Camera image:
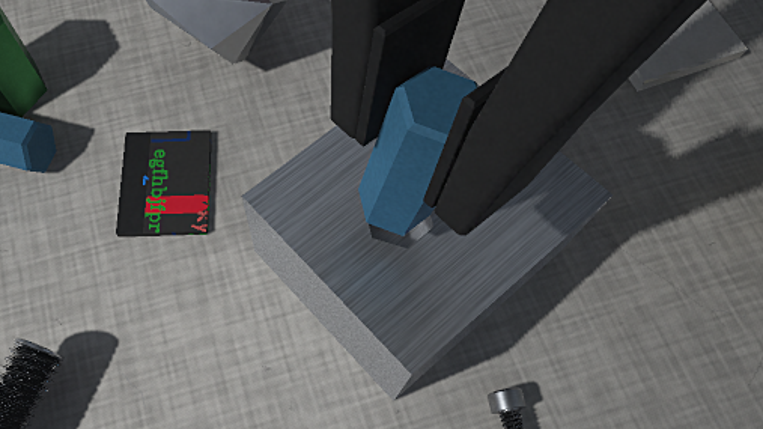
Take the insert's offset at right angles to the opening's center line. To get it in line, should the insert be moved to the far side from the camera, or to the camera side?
To the far side from the camera, 2.0 mm.
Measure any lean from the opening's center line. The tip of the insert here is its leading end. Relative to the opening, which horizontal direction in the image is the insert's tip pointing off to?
Left
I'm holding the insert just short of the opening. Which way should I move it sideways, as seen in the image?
Right.
